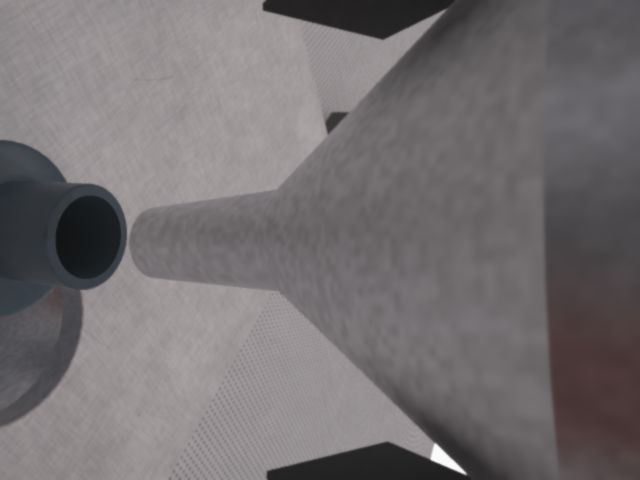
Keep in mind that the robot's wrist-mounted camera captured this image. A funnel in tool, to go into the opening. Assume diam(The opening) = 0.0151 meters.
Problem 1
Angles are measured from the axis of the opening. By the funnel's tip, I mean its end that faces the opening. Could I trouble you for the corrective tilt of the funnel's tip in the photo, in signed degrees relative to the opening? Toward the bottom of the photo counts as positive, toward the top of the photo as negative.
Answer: -5°

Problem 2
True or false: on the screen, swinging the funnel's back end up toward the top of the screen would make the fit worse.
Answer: True

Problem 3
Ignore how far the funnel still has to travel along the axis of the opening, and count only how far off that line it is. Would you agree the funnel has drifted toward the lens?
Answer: Yes

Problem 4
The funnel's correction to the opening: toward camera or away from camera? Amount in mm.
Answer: Away from camera, 4.9 mm.

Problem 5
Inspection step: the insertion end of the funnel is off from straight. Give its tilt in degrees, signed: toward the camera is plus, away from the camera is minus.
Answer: -7°

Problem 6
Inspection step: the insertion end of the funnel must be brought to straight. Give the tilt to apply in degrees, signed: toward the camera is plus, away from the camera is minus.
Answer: 7°

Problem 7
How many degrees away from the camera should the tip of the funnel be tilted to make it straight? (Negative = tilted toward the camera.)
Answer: -7°
